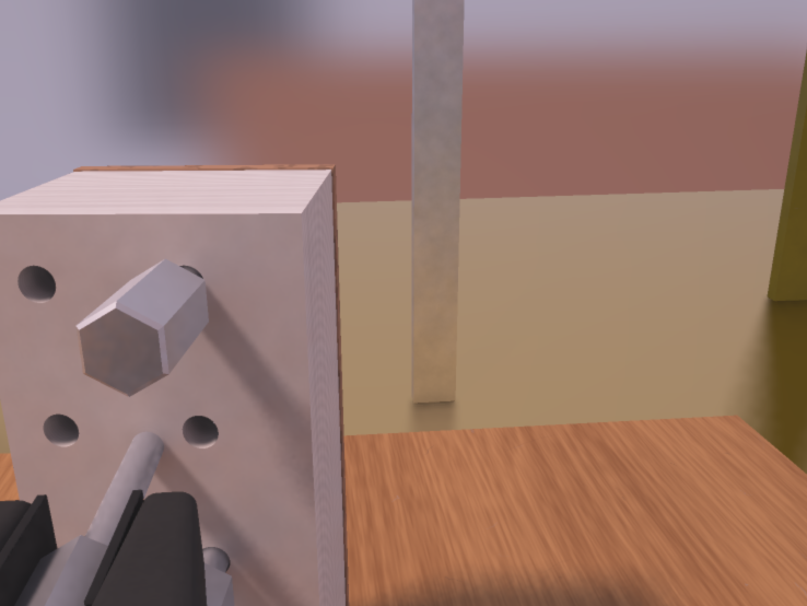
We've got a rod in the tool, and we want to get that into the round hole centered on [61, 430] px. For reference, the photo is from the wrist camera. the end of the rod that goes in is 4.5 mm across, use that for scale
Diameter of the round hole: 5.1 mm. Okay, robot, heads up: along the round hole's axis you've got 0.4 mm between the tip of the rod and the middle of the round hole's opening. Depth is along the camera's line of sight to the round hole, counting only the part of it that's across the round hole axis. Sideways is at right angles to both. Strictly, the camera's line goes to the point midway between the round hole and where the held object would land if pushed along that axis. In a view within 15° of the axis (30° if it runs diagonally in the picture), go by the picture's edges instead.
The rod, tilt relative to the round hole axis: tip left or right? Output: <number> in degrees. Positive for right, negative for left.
-4

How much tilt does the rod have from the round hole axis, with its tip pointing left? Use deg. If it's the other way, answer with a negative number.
4

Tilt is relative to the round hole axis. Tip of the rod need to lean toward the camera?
Yes

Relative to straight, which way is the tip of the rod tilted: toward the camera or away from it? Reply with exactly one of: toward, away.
away

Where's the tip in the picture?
(147, 446)

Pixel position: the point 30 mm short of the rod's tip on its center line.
(92, 569)

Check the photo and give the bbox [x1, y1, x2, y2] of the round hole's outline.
[43, 414, 79, 446]

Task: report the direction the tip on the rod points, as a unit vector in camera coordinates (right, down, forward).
[-0.05, -0.36, 0.93]

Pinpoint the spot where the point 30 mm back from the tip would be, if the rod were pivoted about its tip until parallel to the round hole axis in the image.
(64, 570)

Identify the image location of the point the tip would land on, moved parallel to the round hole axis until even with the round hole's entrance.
(148, 445)
